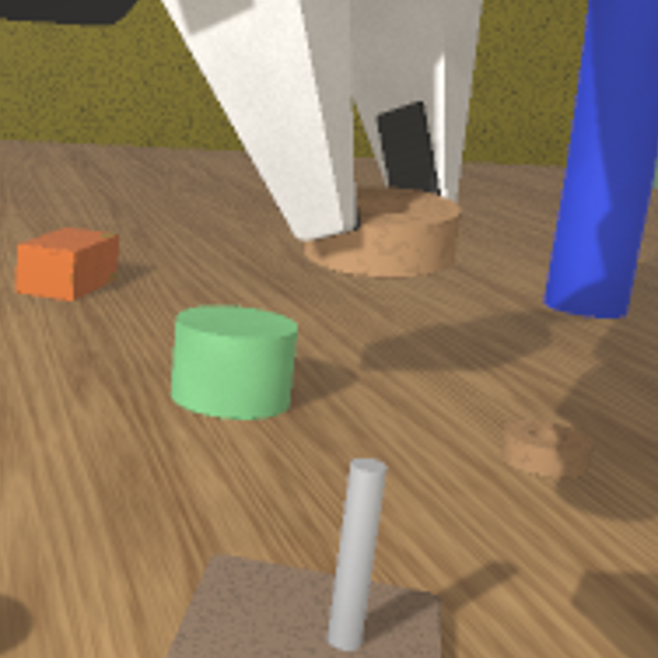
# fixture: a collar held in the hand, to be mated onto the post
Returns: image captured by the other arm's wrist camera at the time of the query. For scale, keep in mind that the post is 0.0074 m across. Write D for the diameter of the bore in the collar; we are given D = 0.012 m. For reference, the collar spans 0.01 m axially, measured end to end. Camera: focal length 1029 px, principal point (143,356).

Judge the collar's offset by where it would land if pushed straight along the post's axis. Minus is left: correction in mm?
3.7 mm
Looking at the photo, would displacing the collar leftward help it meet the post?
No
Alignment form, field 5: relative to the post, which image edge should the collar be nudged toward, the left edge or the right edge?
Right edge
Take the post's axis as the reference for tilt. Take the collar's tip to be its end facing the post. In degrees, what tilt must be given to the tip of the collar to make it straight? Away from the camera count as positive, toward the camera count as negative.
-7°
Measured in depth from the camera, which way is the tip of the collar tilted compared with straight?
Away from the camera
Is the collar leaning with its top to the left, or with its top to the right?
Top to the left
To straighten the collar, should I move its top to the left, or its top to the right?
Top to the right
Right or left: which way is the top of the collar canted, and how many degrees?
Left, 3 degrees
